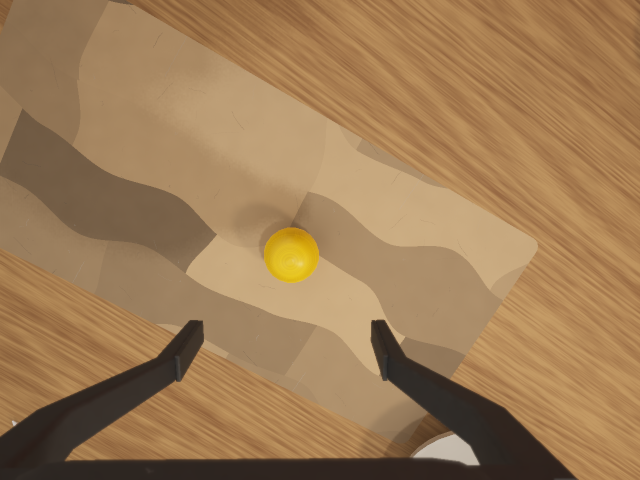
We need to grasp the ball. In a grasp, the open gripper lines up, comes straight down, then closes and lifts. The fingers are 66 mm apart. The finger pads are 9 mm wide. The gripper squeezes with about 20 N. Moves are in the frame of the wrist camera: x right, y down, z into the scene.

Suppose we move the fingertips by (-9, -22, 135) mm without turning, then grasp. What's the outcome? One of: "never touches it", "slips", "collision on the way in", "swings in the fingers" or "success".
slips

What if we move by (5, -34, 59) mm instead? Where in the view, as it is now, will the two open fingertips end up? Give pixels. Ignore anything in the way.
(243, 243) and (365, 243)

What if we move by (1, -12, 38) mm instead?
(227, 289) and (362, 289)

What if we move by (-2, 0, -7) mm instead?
(192, 335) and (368, 334)

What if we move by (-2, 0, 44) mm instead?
(224, 311) and (355, 311)

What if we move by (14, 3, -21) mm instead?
(228, 354) and (419, 353)

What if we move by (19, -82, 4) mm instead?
(254, 125) and (416, 126)

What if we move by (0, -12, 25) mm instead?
(220, 292) and (365, 292)

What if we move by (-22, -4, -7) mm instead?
(139, 323) and (314, 323)
